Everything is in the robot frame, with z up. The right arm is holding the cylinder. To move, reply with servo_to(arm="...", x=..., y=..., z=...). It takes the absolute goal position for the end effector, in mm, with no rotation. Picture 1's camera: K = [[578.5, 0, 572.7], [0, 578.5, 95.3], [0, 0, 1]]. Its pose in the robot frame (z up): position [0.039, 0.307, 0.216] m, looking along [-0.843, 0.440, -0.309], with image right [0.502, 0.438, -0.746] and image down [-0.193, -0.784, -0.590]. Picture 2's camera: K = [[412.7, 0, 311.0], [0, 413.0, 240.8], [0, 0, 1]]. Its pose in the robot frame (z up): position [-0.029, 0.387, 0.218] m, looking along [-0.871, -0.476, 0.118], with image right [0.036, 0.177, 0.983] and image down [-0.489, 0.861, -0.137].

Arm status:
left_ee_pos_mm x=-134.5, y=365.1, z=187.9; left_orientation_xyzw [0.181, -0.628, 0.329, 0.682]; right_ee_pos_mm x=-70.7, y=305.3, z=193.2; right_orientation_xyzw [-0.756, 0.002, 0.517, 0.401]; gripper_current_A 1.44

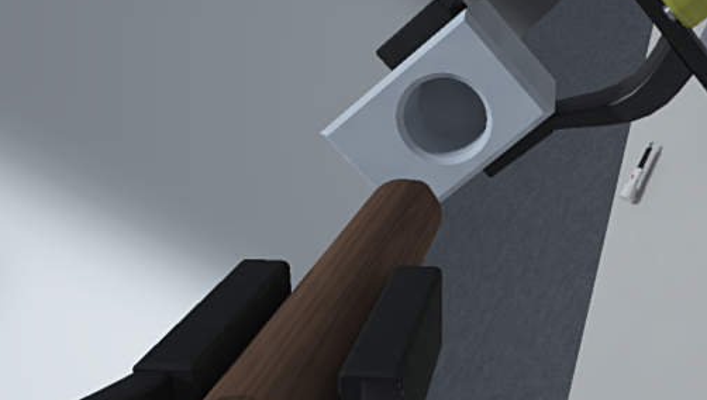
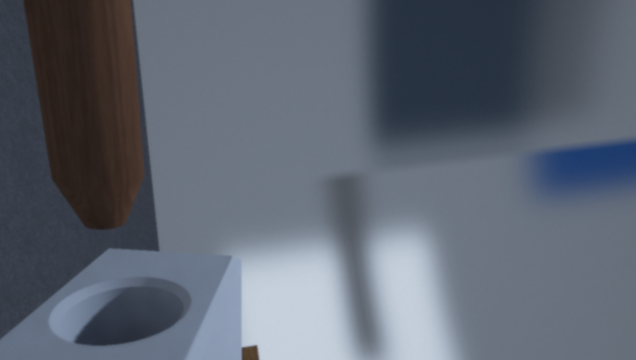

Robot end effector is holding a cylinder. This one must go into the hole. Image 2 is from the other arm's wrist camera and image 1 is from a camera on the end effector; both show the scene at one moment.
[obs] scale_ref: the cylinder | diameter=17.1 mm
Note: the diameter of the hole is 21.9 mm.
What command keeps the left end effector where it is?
servo_to(arm="left", x=-134.5, y=365.1, z=187.9)

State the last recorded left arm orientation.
[0.181, -0.628, 0.329, 0.682]
